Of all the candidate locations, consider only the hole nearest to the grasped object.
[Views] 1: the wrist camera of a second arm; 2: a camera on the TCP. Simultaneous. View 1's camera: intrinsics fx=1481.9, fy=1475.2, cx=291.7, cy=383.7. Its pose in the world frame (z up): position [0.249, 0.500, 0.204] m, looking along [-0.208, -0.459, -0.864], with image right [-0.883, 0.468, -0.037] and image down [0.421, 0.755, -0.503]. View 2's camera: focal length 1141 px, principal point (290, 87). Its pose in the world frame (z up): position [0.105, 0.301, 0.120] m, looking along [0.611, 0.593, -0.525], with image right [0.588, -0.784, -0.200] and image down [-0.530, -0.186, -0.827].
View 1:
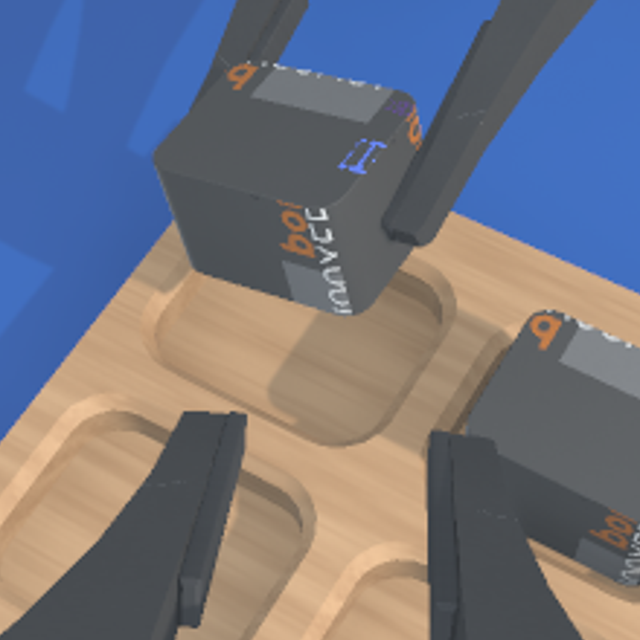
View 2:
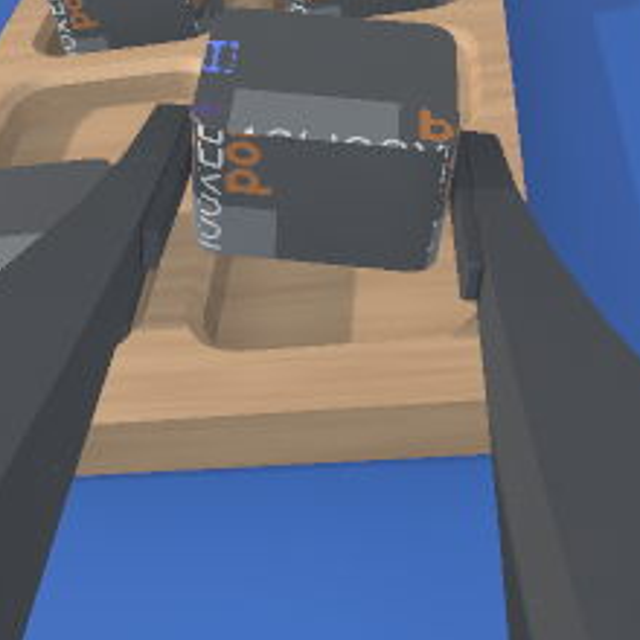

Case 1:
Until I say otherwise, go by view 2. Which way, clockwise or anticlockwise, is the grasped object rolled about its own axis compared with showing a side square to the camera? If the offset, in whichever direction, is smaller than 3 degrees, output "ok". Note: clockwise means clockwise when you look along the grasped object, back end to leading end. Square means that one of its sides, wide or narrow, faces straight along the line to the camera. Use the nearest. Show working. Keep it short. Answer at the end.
Across its leading end, its midline runs from (203, 184) to (437, 206)
Square to the camera, that would run from (203, 185) to (437, 204)
So it's rolled about 1° clockwise
=> ok
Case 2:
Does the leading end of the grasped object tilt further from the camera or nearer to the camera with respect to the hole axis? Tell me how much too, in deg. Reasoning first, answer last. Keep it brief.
If it were straight, the grasped object would be seen about 53° from end-on
It's seen about 46° from end-on
Its back end leans 53 - 46 = 7° nearer to the camera, so its leading end points further from the camera
=> 7 degrees further
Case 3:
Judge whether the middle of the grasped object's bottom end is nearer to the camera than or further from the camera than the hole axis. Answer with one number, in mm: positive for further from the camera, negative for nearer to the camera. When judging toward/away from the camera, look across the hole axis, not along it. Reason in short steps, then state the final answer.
View 2: leading end at (319, 195), hole at (340, 250)
View 1: leading end at (312, 237), hole at (298, 314)
Let g be the gap along the axis, d the offset away from view 2's camera, and s the offset to the right in view 2
s ≈ -1.0 mm
In view 2 it looks 7.7 mm out along the axis: 0.76 g + 0.64 d = 7.7
In view 1 it looks 11.1 mm out along the axis: 0.54 g - 0.78 d + 0.3 s = 11.1
Solving: g = 14.2 mm, d = -4.8 mm
=> -4.8
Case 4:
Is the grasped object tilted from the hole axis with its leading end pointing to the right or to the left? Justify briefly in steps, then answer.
Leading end at (319, 195)
20 mm back along its center line: (329, 75)
If it were straight, that would be at (289, 68)
The difference has a component of 37.1 px to the right
At about 8.18 px/mm, that's 37.1 / 8.18 = 4.5 mm
Its back end leans asin(4.5 / 20) = 13° that way, so its leading end points to the left
=> left
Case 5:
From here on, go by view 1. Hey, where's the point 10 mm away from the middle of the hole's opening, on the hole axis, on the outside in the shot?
(296, 277)
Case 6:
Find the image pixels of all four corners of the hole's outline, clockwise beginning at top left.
(246, 191), (460, 289), (356, 451), (134, 339)
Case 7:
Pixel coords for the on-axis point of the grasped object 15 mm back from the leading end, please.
(290, 159)
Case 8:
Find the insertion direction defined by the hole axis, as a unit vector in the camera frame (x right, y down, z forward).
[0.04, 0.50, 0.86]
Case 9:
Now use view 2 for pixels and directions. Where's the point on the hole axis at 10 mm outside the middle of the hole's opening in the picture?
(327, 195)
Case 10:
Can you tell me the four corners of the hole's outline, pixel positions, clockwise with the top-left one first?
(225, 192), (473, 167), (482, 322), (190, 344)
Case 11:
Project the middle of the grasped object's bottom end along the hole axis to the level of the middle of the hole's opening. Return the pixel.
(338, 274)
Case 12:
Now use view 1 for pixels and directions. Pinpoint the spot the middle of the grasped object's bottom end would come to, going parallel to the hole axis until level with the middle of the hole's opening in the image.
(314, 291)
